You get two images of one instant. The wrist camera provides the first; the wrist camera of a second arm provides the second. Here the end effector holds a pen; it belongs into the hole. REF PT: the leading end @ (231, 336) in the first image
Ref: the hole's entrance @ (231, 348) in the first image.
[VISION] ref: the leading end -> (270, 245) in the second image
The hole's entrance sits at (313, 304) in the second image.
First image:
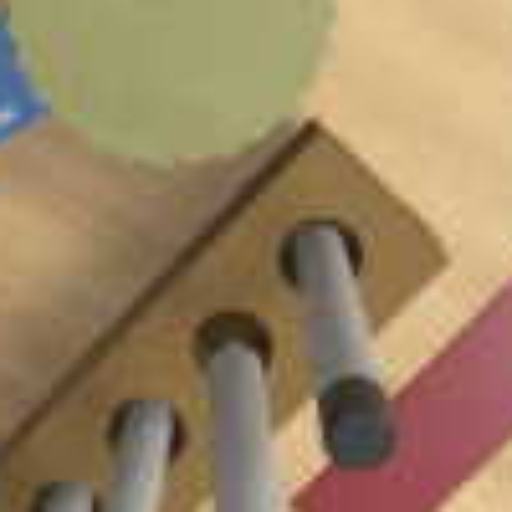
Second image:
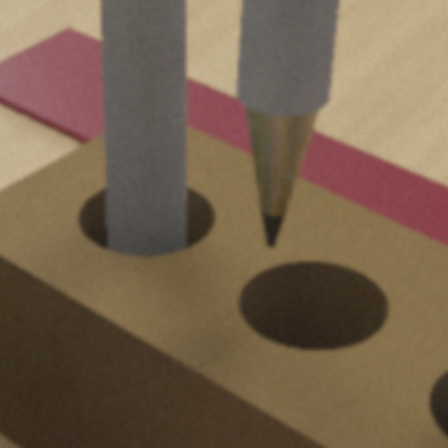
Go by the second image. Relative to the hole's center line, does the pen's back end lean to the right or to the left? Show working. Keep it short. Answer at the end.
Leading end at (270, 245)
20 mm back along its center line: (285, 58)
If it were straight, that would be at (278, 63)
The difference has a component of 7.3 px to the right
At about 11.15 px/mm, that's 7.3 / 11.15 = 0.7 mm
Its back end leans asin(0.7 / 20) = 2° that way, so its leading end points to the left
Answer: Right
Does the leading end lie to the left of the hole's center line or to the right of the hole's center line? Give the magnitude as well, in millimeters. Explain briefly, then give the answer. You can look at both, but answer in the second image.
Leading end at (270, 245), hole at (313, 304)
Gap along the axis ≈ 7.2 mm
Pushed straight in, it lands at (268, 303)
Its miss has a component of 45.0 px to the left
Scale that way ≈ 10.05 px/mm
Offset = 45.0 / 10.05 = 4.5 mm
Answer: Left, 4.5 mm
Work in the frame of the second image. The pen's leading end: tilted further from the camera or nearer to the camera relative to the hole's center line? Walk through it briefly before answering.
If it were straight, the pen would be seen about 55° from end-on
It's seen about 58° from end-on
Its back end leans 58 - 55 = 3° further from the camera, so its leading end points nearer to the camera
Answer: Nearer
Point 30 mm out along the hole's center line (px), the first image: (228, 406)
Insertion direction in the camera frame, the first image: [0.00, -0.31, 0.95]
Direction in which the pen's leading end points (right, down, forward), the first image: [-0.05, -0.35, 0.94]
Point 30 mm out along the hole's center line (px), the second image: (330, 34)
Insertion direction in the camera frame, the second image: [0.04, 0.80, 0.59]
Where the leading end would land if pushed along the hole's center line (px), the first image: (232, 324)
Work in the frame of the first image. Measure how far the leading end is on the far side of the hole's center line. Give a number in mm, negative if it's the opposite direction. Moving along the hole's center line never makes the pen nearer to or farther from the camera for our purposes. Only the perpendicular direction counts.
-4.5
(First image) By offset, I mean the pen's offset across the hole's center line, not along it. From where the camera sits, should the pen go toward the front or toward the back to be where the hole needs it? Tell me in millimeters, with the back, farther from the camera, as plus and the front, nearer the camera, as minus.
+4.5 mm
